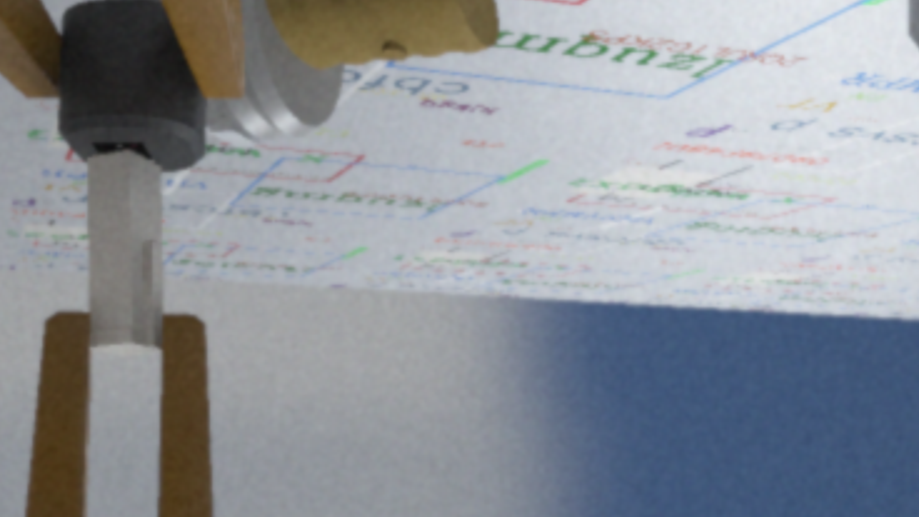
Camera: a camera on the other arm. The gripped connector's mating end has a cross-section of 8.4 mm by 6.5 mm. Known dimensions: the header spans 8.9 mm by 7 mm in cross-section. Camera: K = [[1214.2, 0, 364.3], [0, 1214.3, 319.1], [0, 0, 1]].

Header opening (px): (123, 152)
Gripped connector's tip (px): (124, 160)
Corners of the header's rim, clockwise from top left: (90, 142), (143, 142), (154, 162), (104, 162)
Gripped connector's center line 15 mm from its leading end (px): (126, 267)
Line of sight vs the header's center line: 74°
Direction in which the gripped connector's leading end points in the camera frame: [-0.04, -0.99, 0.16]
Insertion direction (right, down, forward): [0.00, -0.99, 0.16]
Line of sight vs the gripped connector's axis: 73°
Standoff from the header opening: 0.0006 m
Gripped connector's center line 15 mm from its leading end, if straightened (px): (121, 267)
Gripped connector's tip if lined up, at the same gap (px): (123, 157)
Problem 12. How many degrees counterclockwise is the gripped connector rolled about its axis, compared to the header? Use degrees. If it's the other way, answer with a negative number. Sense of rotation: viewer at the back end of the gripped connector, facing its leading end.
20
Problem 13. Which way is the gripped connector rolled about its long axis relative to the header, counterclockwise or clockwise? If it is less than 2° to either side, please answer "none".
Counterclockwise
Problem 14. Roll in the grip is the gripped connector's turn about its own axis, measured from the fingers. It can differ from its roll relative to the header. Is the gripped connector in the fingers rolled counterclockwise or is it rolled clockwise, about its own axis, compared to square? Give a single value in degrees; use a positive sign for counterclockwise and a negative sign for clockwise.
29
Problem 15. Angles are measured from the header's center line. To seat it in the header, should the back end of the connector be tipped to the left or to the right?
left
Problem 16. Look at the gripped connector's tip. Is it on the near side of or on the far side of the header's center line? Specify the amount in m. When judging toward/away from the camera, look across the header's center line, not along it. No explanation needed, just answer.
0.0014 m to the far side
